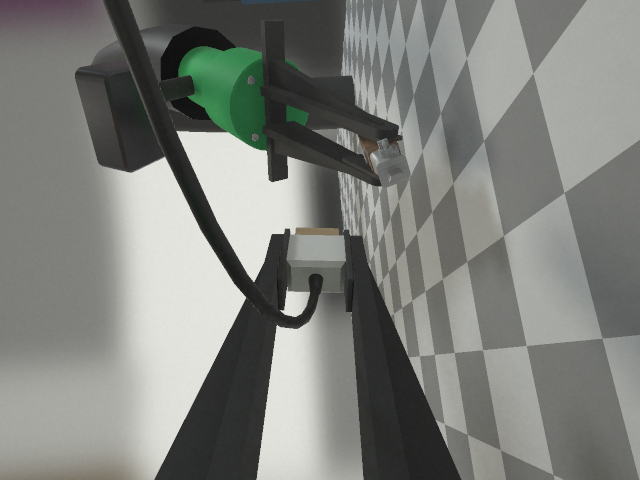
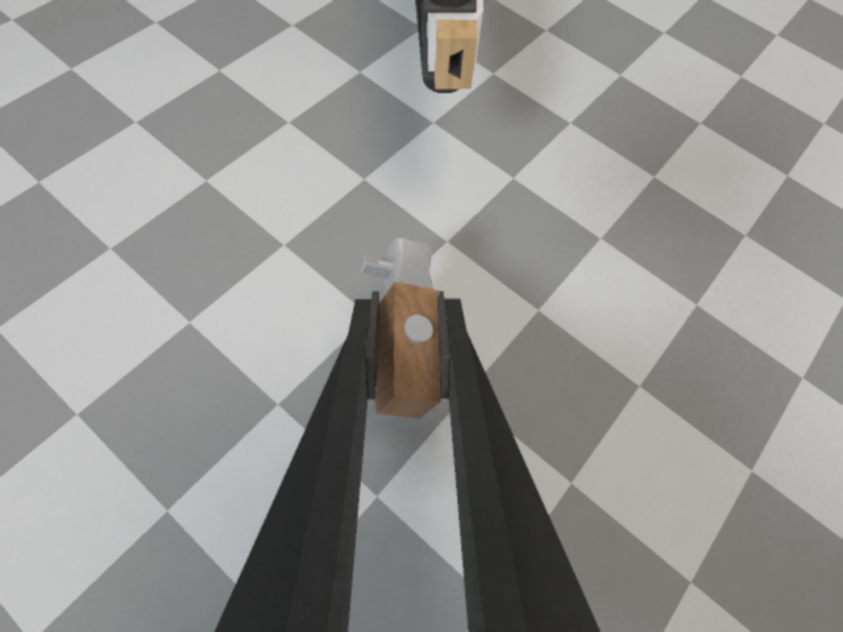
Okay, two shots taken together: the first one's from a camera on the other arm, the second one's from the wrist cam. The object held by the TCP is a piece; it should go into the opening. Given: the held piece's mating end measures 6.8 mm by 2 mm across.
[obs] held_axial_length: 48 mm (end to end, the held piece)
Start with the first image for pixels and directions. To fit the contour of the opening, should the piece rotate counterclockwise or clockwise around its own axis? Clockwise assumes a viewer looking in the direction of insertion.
counterclockwise
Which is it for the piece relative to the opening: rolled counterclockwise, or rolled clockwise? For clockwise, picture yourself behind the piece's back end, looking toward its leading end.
clockwise
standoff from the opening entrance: 29.9 mm
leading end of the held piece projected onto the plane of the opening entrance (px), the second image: (406, 151)
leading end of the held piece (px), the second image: (407, 239)
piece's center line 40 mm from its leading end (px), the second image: (407, 375)
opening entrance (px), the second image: (455, 64)
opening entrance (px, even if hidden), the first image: (317, 239)
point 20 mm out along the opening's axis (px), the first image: (317, 212)
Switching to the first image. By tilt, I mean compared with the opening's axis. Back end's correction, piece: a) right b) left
a
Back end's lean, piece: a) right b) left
b
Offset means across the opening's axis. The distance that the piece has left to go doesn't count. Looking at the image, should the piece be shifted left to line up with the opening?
Yes
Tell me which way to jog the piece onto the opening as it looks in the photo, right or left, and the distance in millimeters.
Left, 33.3 millimeters
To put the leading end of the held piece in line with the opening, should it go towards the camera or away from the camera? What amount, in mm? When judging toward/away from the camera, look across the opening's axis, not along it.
away, 5.4 mm
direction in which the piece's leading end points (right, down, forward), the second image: [-0.01, -0.88, 0.47]
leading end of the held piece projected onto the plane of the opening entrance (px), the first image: (409, 210)
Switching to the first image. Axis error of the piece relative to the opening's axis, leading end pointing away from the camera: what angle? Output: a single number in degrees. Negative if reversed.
+1
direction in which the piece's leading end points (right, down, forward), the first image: [0.09, 0.53, -0.85]
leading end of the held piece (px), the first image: (396, 176)
